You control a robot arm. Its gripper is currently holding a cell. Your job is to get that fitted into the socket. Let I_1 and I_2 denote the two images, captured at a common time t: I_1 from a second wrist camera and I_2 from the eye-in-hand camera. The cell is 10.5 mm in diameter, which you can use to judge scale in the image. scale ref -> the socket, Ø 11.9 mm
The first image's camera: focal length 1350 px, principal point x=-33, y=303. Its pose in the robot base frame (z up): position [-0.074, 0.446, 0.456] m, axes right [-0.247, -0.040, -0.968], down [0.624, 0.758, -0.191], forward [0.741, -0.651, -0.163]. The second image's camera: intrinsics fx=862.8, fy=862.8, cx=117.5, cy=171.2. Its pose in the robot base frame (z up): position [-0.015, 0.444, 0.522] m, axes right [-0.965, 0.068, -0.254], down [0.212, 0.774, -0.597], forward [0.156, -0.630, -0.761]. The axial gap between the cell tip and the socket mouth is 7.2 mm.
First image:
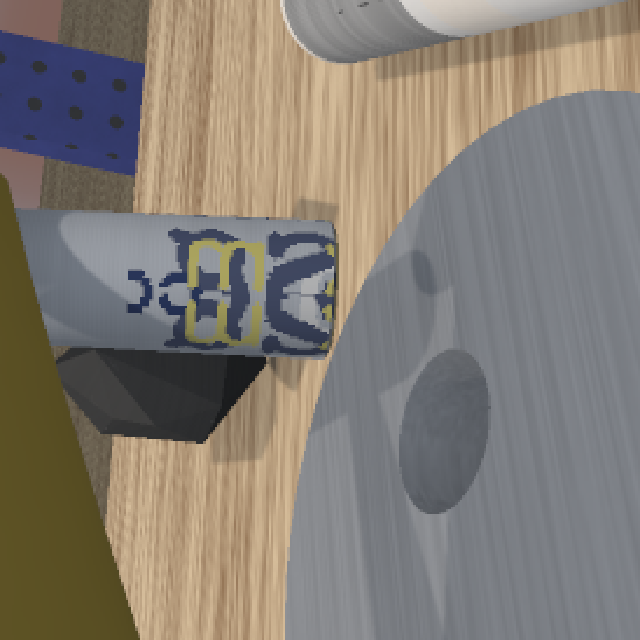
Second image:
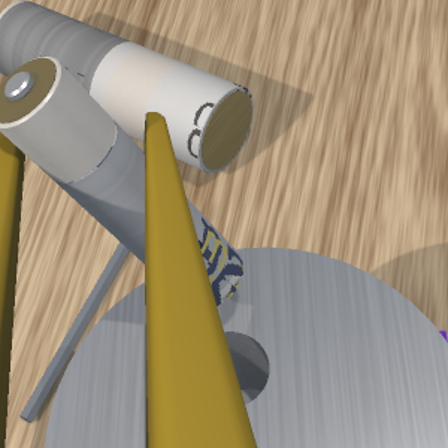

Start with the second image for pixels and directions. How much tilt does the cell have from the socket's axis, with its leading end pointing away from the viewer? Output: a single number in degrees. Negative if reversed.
-9
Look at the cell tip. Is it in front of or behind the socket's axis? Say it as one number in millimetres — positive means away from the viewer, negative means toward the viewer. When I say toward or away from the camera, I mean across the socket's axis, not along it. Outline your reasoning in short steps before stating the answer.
The second image: leading end at x=212, y=278, socket at x=228, y=369
The first image: leading end at x=330, y=290, socket at x=441, y=430
Let g be the gap along the axis, d the offset away from the second image's camera, and s the offset to the right in the second image
s ≈ 2.3 mm
In the second image it looks 12.8 mm out along the axis: 0.44 g + 0.9 d - 0.02 s = 12.8
In the first image it looks 9.5 mm out along the axis: 0.87 g + 0.37 d - 0.32 s = 9.5
Solving: g = 7.2 mm, d = 10.8 mm
So: 10.8
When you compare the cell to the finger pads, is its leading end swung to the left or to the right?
Right
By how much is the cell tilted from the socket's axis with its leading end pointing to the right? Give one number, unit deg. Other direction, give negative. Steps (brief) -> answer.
Leading end at x=212, y=278
30 mm back along its center line: x=93, y=159
If it were straight, that would be at x=169, y=151
The difference has a component of 76.0 px to the left
At about 8.21 px/mm, that's 76.0 / 8.21 = 9.3 mm
Its rear end leans asin(9.3 / 30) = 18° that way, so its leading end points to the right
So: 18
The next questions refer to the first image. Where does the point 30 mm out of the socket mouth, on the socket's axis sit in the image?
x=36, y=352
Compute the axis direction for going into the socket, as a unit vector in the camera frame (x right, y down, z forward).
[0.97, 0.19, 0.16]
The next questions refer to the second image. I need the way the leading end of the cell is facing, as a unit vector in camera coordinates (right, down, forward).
[0.56, 0.57, 0.60]
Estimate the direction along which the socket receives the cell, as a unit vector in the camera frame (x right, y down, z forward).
[0.25, 0.60, 0.76]
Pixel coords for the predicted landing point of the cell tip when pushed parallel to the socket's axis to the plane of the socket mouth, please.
x=221, y=302
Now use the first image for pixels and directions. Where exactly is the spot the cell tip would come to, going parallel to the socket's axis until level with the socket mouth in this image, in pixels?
x=418, y=308
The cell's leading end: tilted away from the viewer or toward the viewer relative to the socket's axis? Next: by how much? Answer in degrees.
18 deg toward
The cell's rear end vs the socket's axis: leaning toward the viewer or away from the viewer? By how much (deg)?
18 deg away
